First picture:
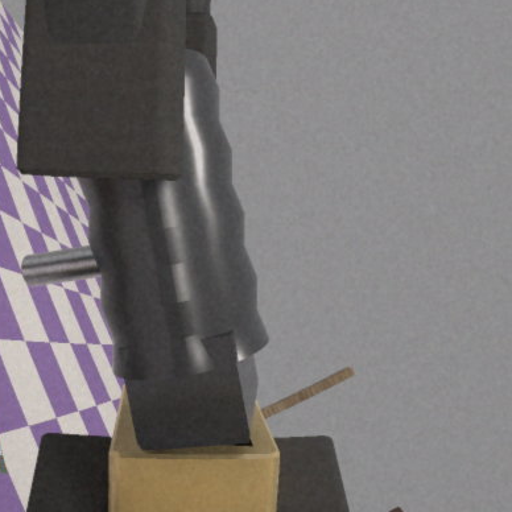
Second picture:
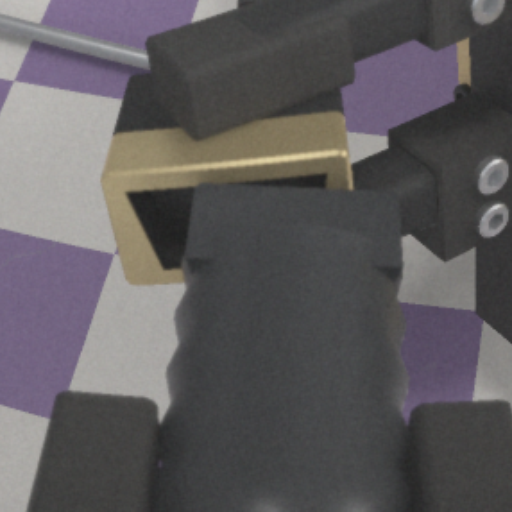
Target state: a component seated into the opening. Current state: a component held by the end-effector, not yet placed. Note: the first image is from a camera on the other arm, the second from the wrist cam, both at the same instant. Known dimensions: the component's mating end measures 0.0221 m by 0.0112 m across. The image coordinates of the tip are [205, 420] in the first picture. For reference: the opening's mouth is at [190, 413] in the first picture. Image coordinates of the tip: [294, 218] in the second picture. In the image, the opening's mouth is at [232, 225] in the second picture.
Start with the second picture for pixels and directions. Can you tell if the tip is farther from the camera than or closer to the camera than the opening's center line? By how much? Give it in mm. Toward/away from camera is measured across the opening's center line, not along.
closer, 2.2 mm
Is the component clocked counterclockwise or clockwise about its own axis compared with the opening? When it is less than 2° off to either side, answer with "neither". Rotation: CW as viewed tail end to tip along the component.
clockwise
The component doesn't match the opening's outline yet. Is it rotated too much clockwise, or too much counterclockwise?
It's rotated too much clockwise.
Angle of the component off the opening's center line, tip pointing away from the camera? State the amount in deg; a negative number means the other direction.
-12
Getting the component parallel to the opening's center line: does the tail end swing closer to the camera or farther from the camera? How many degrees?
closer, 12°
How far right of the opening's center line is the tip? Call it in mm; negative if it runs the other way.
7.0
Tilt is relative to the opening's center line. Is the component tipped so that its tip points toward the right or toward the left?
Its tip points toward the right.
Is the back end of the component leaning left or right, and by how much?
Left, 2°
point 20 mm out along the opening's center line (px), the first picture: [195, 250]
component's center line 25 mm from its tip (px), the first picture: [162, 200]
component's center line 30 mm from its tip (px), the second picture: [283, 455]
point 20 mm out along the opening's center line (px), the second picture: [224, 344]
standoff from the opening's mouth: 1.6 mm
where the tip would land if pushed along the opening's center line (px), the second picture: [294, 210]
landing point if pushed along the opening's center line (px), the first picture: [204, 433]
